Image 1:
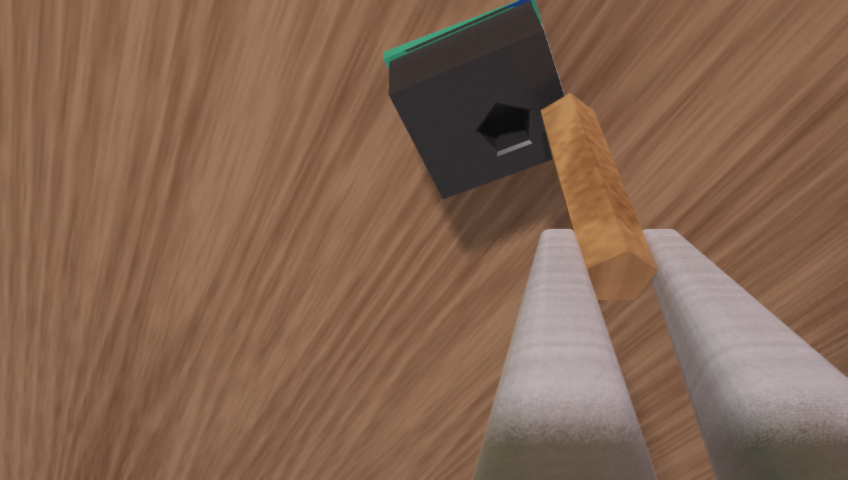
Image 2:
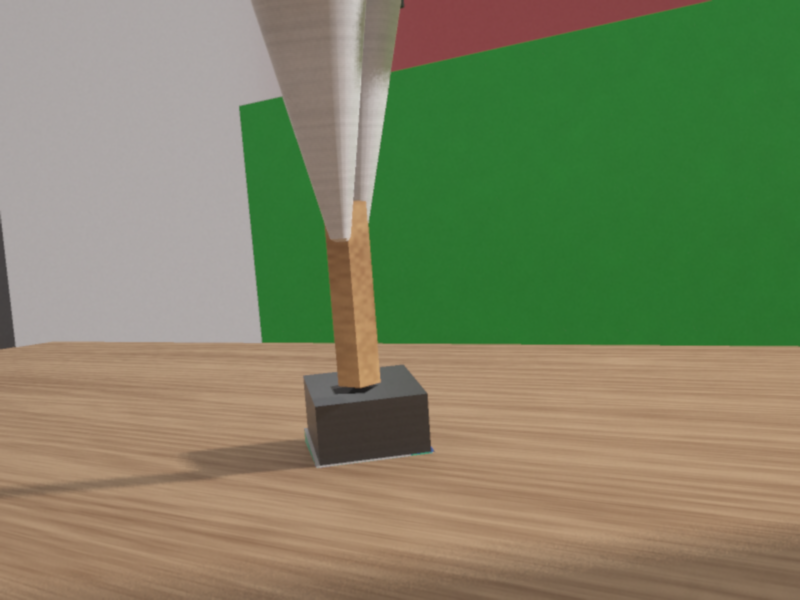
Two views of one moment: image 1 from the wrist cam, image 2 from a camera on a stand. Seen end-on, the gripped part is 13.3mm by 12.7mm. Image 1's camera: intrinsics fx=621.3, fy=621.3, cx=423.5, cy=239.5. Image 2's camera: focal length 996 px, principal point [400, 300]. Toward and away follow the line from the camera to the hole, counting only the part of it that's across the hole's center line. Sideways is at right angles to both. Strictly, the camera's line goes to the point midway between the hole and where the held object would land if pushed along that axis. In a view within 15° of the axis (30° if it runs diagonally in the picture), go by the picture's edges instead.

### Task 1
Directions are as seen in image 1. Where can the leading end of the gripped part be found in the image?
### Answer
[565, 118]
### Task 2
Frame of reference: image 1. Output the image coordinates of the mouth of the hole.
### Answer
[506, 129]
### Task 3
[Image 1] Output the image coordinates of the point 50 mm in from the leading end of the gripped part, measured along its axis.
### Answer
[610, 251]
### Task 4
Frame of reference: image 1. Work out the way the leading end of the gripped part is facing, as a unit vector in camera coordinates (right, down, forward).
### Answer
[0.00, -0.66, 0.75]
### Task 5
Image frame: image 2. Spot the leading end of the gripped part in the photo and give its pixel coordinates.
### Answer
[359, 382]
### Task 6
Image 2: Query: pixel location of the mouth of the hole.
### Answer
[352, 388]
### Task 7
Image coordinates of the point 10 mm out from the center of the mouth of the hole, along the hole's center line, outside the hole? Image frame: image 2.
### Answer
[350, 359]
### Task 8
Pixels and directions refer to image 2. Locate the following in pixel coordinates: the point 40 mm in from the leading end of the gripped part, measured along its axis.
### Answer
[348, 257]
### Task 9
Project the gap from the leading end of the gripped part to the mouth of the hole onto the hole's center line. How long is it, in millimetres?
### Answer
5.7 mm
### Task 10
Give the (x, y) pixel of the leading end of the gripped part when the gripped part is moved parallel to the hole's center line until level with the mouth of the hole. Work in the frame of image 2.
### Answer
[360, 399]
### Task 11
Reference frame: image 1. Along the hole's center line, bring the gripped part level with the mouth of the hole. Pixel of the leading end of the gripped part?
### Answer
[561, 107]
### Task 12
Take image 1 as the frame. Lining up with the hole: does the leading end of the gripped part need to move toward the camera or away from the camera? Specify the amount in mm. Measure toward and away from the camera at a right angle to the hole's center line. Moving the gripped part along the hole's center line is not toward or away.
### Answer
Away, 0.6 mm
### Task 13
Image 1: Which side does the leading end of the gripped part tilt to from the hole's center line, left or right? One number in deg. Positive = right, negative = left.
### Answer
2.3
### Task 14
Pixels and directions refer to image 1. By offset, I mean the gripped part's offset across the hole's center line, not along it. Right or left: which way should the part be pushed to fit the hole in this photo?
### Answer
It should be pushed to the left.
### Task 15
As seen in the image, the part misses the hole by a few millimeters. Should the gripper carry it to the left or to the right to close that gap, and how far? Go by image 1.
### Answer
To the left, 15.1 mm
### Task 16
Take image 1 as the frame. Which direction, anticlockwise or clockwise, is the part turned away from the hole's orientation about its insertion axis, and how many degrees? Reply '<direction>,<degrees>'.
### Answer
clockwise,23.4
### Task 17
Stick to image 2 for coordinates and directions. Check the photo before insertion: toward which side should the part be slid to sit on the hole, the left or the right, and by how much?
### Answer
The left, 2.2 mm
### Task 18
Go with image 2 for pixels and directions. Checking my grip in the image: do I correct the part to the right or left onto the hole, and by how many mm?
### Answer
Left, 2.2 mm
